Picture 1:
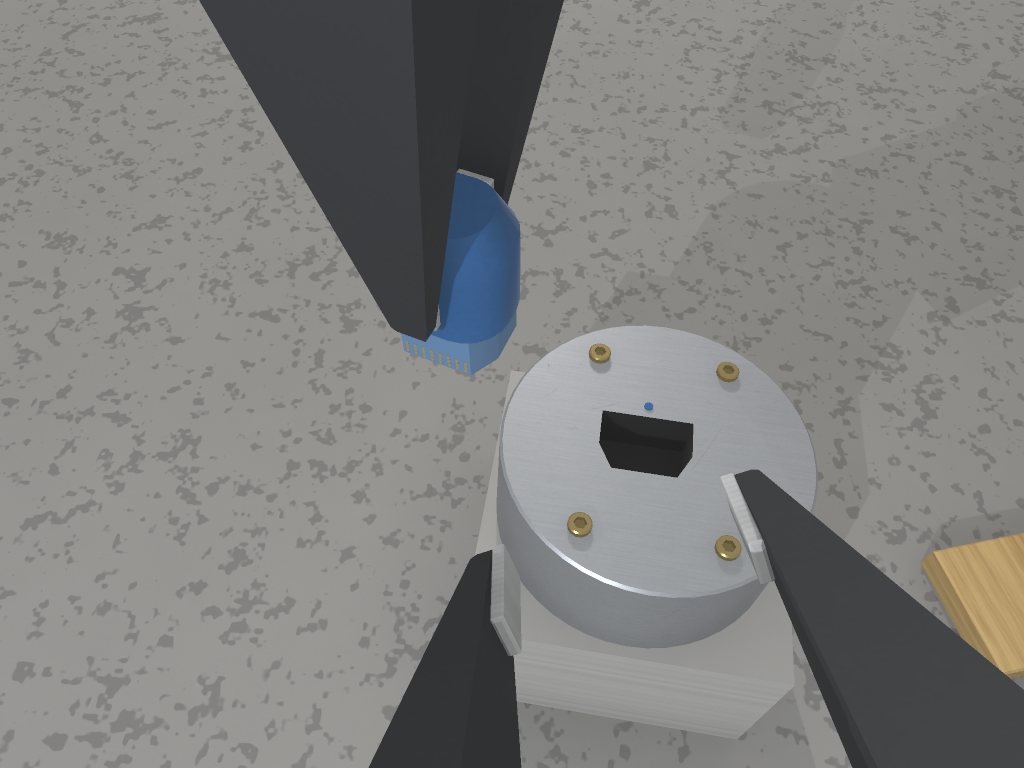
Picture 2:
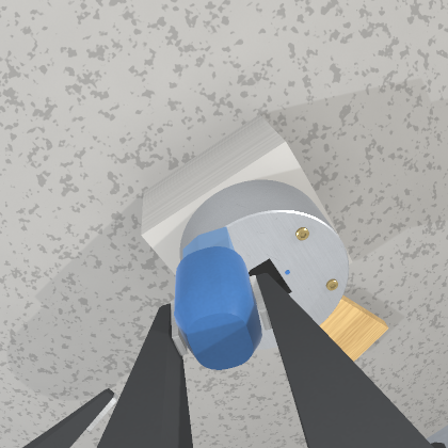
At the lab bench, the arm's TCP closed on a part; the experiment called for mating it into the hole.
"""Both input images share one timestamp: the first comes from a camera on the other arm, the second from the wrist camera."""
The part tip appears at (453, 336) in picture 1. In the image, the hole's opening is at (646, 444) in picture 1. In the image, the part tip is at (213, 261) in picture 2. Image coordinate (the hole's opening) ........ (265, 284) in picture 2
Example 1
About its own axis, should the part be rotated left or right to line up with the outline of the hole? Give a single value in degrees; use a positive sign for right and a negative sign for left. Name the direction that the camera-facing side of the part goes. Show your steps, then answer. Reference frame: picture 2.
Across its tip, its midline runs from (190, 267) to (236, 254)
Matched to the hole, that would run from (193, 272) to (233, 249)
So it's rolled about 15° right
=> -15
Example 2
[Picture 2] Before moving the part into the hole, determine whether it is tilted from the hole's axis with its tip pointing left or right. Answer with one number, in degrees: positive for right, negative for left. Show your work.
Tip at (213, 261)
30 mm back along its center line: (219, 329)
If it were straight, that would be at (227, 329)
The difference has a component of 7.7 px left
At about 4.24 px/mm, that's 7.7 / 4.24 = 1.8 mm
Its tail end leans asin(1.8 / 30) = 3° that way, so its tip points right
=> 3
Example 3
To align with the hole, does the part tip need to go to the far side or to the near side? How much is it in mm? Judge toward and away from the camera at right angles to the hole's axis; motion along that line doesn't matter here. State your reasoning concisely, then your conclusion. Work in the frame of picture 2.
Picture 2: tip at (213, 261), hole at (265, 284)
Picture 1: tip at (453, 336), hole at (646, 444)
Let g be the gap along the axis, d the offset away from picture 2's camera, and s the offset to the right in picture 2
s ≈ -14.6 mm
In picture 2 it looks -11.9 mm out along the axis: 0.62 g + 0.78 d + 0.05 s = -11.9
In picture 1 it looks -40.2 mm across the axis (right is positive): 1.0 d + 0.08 s = -40.2
Solving: g = 31.1 mm, d = -39.0 mm
=> Far side, 39.0 mm
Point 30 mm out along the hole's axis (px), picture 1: (673, 359)
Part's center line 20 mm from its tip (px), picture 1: (446, 265)
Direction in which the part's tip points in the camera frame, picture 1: [0.01, 0.55, 0.83]
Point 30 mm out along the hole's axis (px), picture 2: (283, 335)
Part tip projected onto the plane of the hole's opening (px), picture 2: (202, 213)
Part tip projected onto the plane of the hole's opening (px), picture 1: (456, 427)
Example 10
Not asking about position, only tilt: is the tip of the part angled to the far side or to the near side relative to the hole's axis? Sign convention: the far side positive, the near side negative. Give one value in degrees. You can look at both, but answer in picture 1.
3
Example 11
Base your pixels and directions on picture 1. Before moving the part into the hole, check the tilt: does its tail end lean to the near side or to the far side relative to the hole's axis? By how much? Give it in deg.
Near side, 3°
